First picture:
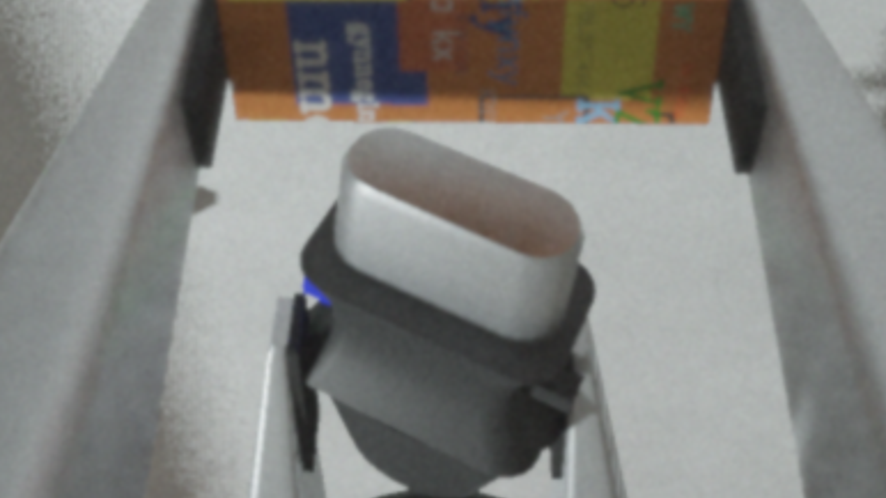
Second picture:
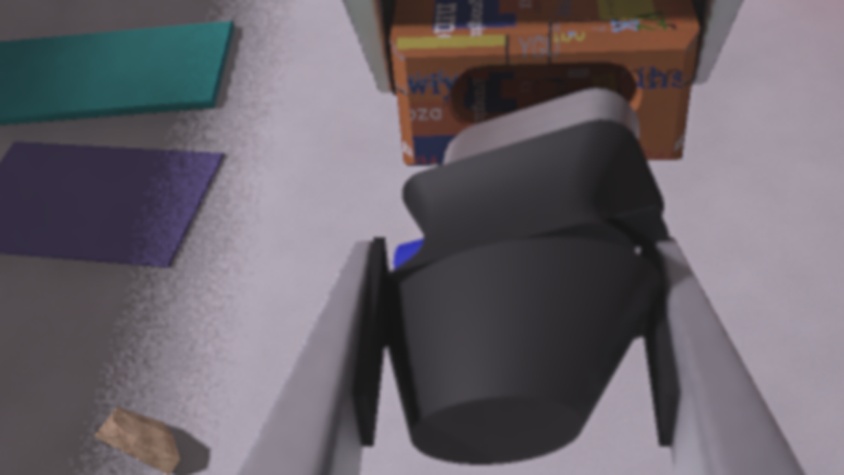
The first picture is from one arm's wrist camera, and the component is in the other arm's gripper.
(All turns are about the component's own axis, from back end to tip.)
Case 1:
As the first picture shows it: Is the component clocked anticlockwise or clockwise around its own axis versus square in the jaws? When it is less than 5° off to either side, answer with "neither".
Clockwise

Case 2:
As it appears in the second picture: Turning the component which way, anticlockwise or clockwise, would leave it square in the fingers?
Clockwise

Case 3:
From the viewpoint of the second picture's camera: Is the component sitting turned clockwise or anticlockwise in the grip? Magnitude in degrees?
Anticlockwise, 23°

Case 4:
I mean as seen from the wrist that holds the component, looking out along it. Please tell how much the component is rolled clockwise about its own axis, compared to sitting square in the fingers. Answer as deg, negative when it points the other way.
-23
